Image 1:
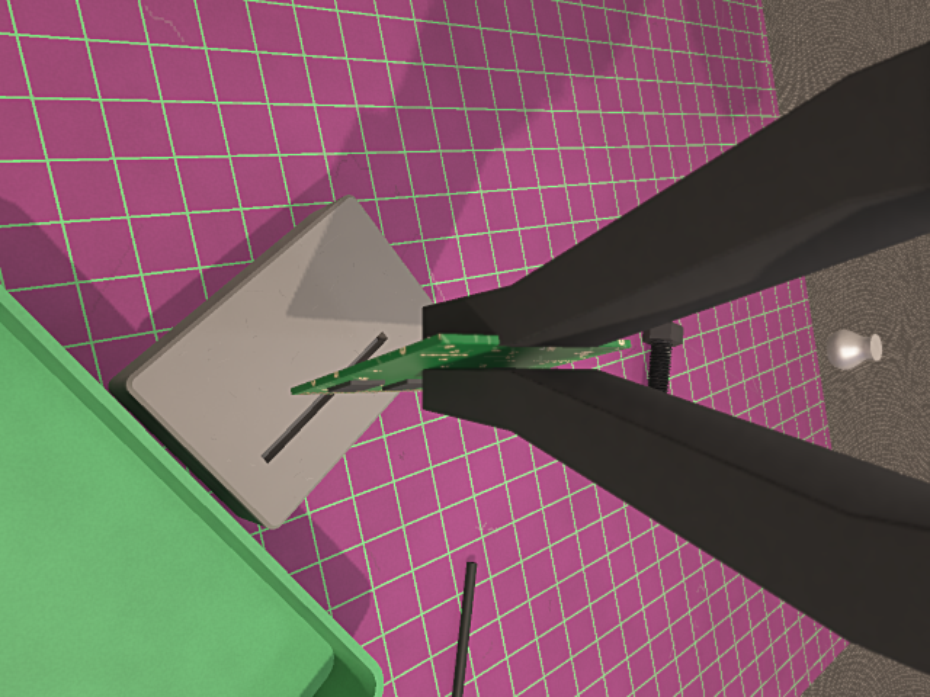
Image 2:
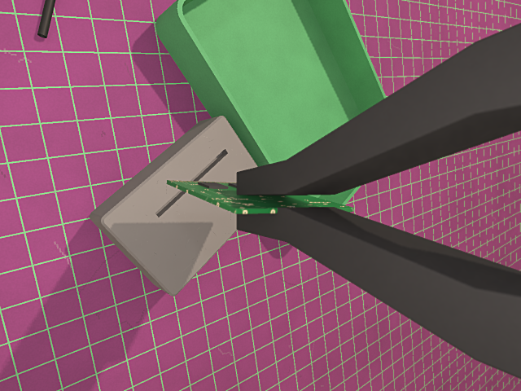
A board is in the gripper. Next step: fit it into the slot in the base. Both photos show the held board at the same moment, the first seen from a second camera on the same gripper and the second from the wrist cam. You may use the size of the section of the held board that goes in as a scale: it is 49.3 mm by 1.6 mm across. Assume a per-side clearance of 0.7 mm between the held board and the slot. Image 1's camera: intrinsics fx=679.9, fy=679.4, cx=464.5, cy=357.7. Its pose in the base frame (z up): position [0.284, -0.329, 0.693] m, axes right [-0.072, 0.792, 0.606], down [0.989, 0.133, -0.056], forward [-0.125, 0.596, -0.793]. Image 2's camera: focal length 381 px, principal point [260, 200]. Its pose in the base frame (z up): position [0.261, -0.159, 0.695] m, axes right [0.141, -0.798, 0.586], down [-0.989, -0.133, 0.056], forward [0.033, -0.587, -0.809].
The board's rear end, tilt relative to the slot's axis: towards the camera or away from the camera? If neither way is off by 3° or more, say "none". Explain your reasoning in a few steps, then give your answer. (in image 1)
If it were straight, the board would be seen about 31° from end-on
It's seen about 33° from end-on
Its rear end leans 33 - 31 = 2° away from the camera, so its leading end points towards the camera
Answer: none
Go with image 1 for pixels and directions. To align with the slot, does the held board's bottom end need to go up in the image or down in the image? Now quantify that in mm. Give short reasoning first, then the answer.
Leading end at [383, 389], slot at [328, 393]
Gap along the axis ≈ 28.6 mm
Pushed straight in, it lands at [331, 391]
Its miss has a component of 2.1 px up in the image
Scale that way ≈ 3.56 px/mm
Offset = 2.1 / 3.56 = 0.6 mm
Answer: 0.6 mm down
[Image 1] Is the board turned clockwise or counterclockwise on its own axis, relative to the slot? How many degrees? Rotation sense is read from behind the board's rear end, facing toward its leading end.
42° clockwise
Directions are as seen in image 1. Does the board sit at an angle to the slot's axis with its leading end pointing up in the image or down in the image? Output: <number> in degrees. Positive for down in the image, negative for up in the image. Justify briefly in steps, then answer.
Leading end at [383, 389]
30 mm back along its center line: [458, 367]
If it were straight, that would be at [456, 386]
The difference has a component of 18.8 px up in the image
At about 4.68 px/mm, that's 18.8 / 4.68 = 4.0 mm
Its rear end leans asin(4.0 / 30) = 8° that way, so its leading end points down in the image
Answer: +8
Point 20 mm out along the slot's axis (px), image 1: [363, 392]
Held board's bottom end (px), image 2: [219, 183]
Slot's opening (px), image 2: [193, 181]
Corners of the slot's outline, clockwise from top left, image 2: [154, 213], [225, 148], [228, 153], [158, 217]
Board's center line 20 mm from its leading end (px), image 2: [242, 191]
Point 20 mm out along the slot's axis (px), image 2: [212, 182]
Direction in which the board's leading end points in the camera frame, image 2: [-0.55, -0.19, 0.81]
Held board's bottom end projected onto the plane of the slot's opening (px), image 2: [191, 182]
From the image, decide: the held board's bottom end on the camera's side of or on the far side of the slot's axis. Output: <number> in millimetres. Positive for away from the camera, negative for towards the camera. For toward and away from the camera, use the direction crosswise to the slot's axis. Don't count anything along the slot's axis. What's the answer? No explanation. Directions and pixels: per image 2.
-1.0
